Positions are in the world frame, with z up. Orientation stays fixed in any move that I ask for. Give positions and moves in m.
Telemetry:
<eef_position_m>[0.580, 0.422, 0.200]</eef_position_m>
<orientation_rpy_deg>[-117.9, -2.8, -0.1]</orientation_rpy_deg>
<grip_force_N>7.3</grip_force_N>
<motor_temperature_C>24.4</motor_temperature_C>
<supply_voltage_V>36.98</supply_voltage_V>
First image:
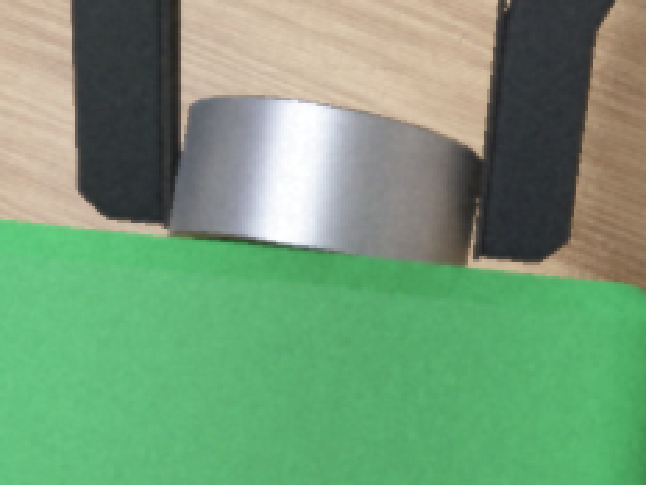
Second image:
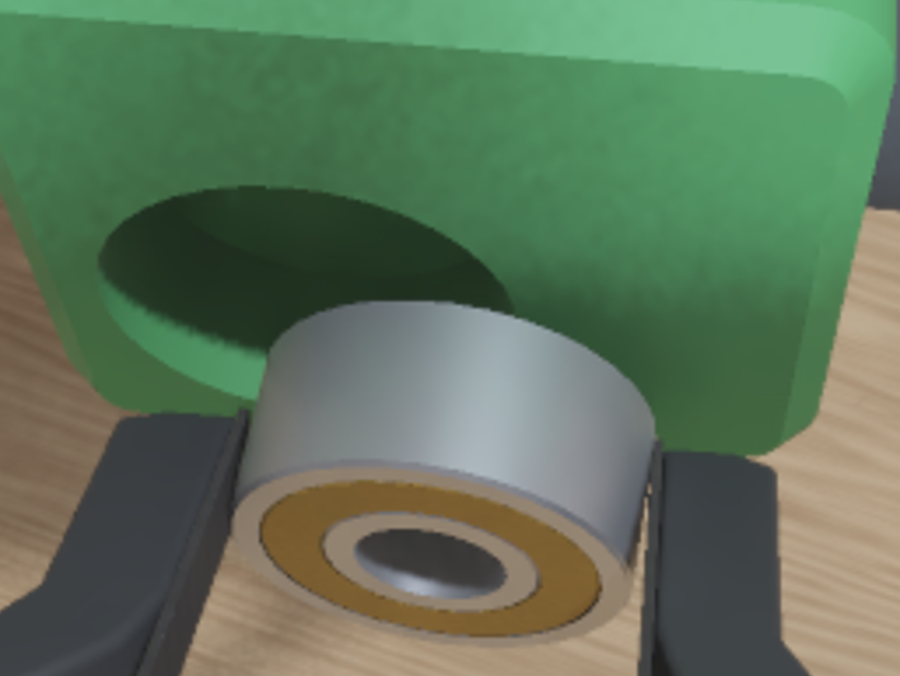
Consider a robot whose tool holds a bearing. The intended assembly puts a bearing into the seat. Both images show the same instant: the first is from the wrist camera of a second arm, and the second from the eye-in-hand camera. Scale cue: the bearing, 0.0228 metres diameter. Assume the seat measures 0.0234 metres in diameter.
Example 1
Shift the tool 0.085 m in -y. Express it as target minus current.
[0.000, -0.085, 0.000]
